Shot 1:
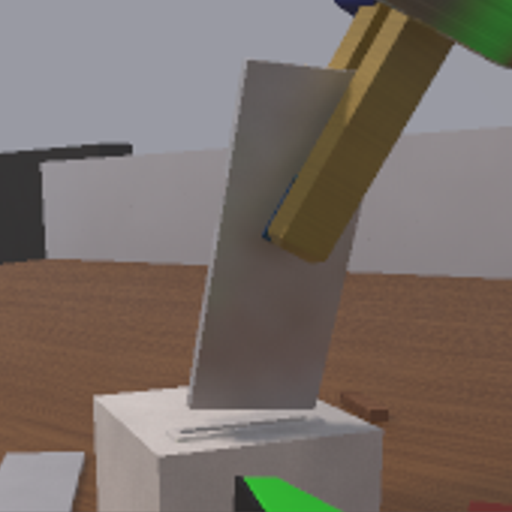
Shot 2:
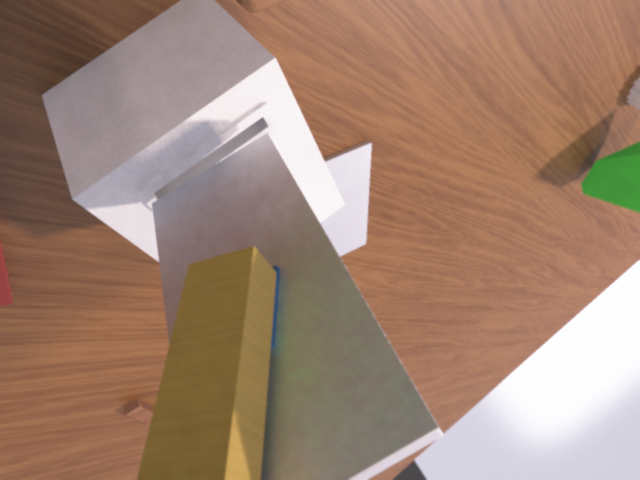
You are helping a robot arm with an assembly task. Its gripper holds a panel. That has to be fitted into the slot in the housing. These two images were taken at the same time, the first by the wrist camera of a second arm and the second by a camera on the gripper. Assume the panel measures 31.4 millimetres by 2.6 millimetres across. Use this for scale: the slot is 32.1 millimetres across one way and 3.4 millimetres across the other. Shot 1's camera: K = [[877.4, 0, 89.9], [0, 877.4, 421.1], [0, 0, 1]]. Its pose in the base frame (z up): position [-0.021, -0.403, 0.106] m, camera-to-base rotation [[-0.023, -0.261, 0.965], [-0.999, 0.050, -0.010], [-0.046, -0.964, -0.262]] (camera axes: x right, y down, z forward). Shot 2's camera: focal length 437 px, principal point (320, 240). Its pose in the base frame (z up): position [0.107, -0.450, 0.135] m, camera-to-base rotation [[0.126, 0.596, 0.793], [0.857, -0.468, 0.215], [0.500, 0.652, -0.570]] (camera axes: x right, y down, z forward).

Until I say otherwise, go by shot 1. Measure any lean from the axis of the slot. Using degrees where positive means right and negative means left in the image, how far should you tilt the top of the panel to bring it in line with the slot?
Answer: -10°

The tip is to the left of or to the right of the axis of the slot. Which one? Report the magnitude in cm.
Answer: 0.13 cm right

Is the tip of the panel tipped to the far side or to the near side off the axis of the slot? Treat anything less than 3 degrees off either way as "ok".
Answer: Far side

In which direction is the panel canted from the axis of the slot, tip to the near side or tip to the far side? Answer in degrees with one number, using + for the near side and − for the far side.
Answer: -7
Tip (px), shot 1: (251, 407)
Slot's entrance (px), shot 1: (245, 424)
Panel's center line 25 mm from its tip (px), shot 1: (271, 303)
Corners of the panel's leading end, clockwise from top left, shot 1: (185, 405), (309, 405), (314, 410), (189, 409)
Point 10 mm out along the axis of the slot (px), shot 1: (245, 383)
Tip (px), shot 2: (212, 171)
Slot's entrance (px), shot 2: (211, 160)
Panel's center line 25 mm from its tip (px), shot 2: (234, 237)
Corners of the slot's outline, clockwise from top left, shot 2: (151, 195), (263, 116), (268, 126), (160, 203)
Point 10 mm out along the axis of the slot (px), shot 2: (227, 184)
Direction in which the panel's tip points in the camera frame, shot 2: [-0.34, -0.62, 0.71]
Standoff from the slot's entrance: 0.41 cm
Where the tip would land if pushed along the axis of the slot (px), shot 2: (206, 161)
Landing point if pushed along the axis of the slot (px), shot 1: (251, 424)
